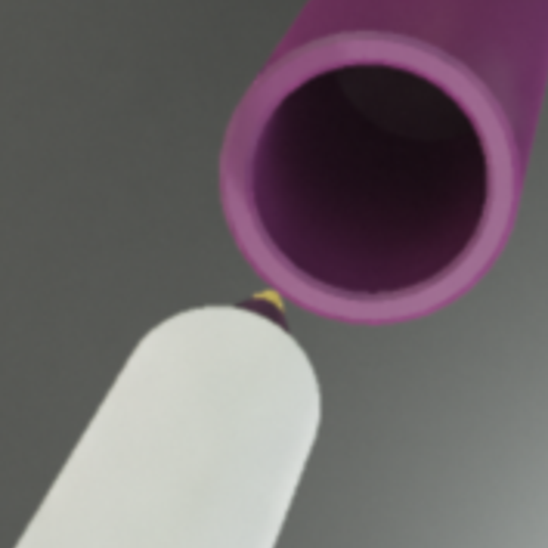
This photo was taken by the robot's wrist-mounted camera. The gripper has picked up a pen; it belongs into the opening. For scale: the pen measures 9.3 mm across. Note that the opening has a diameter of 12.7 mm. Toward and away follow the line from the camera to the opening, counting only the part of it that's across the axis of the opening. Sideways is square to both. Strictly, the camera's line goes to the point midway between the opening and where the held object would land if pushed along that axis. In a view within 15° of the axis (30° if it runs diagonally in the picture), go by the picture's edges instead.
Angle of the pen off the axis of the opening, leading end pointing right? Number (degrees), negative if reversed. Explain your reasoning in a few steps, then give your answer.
Leading end at (270, 299)
30 mm back along its center line: (171, 502)
If it were straight, that would be at (171, 502)
The difference has a component of 0.9 px right
At about 23.57 px/mm, that's 0.9 / 23.57 = 0.0 mm
Its back end leans asin(0.0 / 30) = 0° that way
=> 0

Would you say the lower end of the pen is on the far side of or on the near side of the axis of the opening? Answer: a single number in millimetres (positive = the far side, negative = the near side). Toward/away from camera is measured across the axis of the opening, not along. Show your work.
Leading end at (270, 299), opening at (369, 180)
Gap along the axis ≈ 3.9 mm
Pushed straight in, it lands at (280, 278)
Its miss has a component of 125.8 px to the far side
Scale that way ≈ 18.09 px/mm
Offset = 125.8 / 18.09 = 7.0 mm
=> 7.0

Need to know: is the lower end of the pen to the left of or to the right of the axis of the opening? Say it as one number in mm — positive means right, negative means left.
-2.1

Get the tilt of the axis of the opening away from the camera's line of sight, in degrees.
16

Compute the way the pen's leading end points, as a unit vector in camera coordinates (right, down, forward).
[0.01, -0.16, 0.99]

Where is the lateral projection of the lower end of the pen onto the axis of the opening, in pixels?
(361, 199)

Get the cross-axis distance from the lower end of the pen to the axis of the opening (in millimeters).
7.3
